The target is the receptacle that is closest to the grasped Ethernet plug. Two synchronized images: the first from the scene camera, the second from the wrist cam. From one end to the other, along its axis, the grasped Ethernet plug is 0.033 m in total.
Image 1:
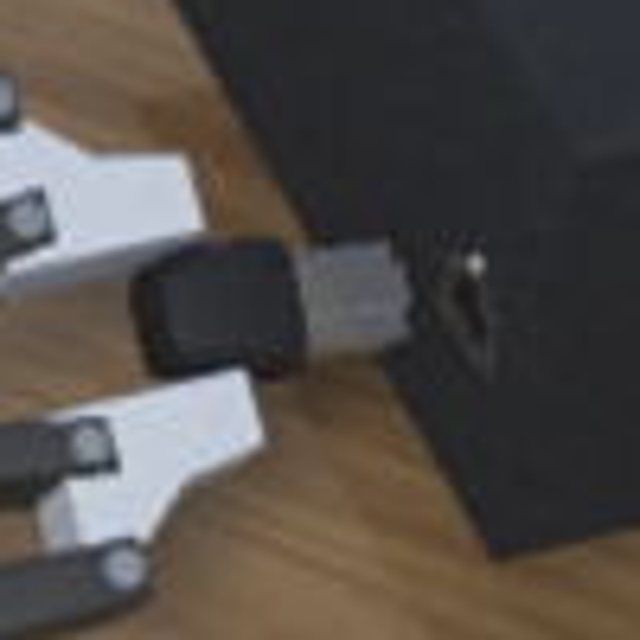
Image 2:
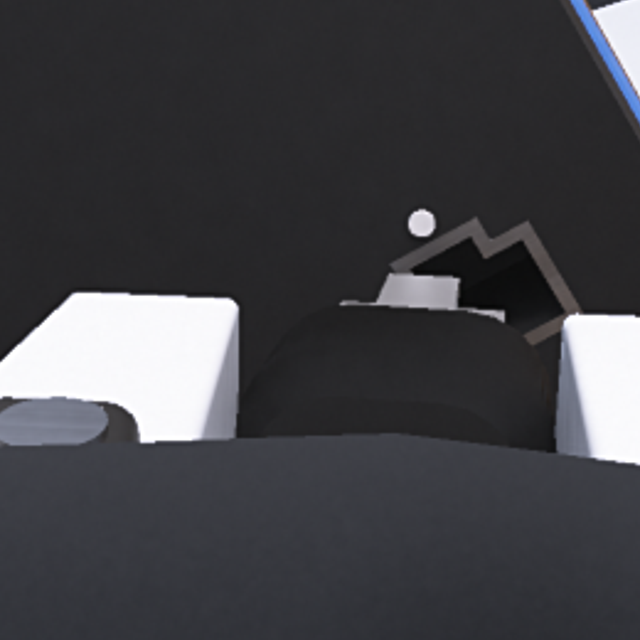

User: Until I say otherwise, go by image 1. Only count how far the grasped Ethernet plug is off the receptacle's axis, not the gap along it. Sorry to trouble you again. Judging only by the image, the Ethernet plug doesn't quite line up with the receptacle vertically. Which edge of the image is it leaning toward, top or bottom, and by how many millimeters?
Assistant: Top, 4.5 mm

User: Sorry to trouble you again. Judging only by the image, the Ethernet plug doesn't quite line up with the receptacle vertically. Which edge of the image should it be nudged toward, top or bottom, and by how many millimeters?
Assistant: Bottom, 4.5 mm

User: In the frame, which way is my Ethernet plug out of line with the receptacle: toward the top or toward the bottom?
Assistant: top

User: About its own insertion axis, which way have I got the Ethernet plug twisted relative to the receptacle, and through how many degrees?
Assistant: Clockwise, through 32 degrees.

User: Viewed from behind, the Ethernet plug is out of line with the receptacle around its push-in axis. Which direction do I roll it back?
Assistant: Counterclockwise

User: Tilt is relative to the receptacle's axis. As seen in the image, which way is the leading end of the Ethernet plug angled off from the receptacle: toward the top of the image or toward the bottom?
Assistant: bottom

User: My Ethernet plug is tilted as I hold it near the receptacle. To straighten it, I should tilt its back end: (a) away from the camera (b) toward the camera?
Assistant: a

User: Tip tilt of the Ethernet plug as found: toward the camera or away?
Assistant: As found, the tip is tilted 11° away from the camera.
